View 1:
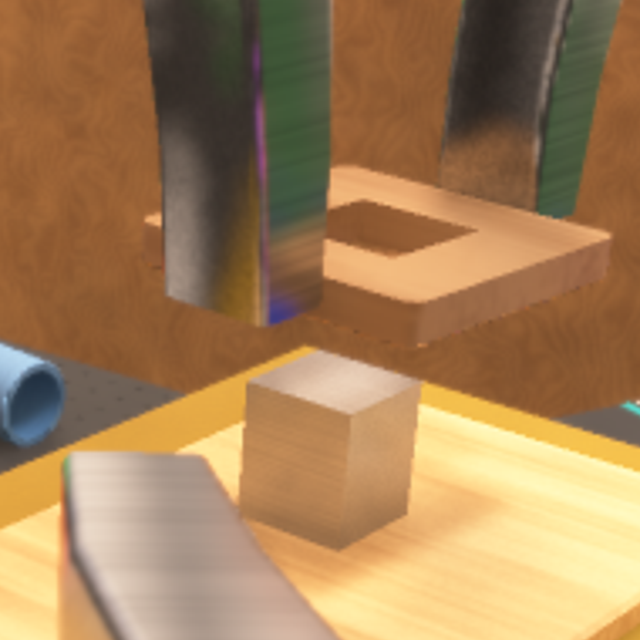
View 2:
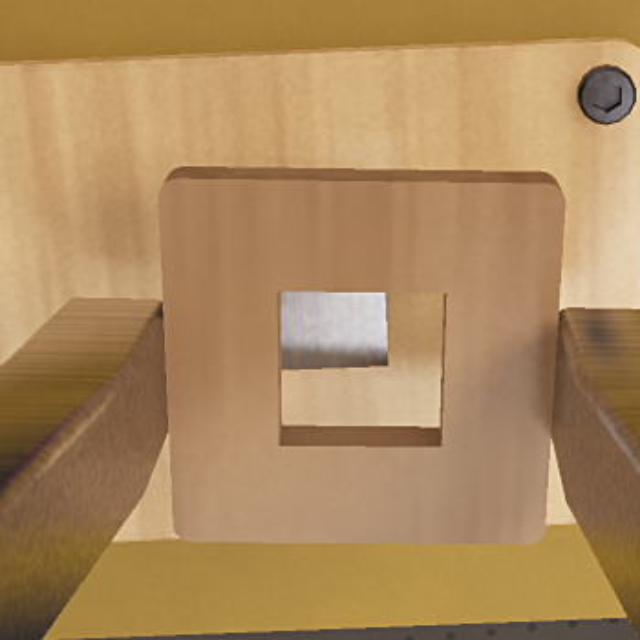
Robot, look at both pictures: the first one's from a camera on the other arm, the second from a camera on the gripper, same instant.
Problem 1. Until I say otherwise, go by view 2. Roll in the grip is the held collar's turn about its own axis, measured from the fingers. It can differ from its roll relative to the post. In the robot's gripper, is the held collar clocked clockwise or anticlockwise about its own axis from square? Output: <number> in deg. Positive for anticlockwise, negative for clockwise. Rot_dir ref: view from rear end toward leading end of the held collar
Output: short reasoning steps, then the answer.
Across its leading end, its midline runs from (172, 350) to (549, 354)
Square in the fingers, that would run from (172, 350) to (549, 354)
So it's rolled about 0°
Answer: 0
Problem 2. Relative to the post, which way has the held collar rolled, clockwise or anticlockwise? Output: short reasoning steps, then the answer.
Across its leading end, its midline runs from (172, 350) to (549, 354)
Matched to the post, that would run from (173, 360) to (549, 344)
So it's rolled about 3° clockwise
Answer: clockwise
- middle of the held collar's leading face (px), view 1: (372, 270)
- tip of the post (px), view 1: (334, 381)
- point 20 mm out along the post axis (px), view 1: (351, 203)
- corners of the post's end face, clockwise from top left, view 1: (246, 380), (319, 349), (422, 381), (351, 414)
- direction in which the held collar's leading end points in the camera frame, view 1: [-0.03, 0.91, 0.42]
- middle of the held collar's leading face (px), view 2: (361, 352)
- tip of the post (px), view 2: (320, 308)
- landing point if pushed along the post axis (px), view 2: (363, 311)
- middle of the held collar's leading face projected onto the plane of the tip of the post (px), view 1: (362, 372)
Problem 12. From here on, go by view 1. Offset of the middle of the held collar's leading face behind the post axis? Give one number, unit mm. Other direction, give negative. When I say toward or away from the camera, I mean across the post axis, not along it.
3.5
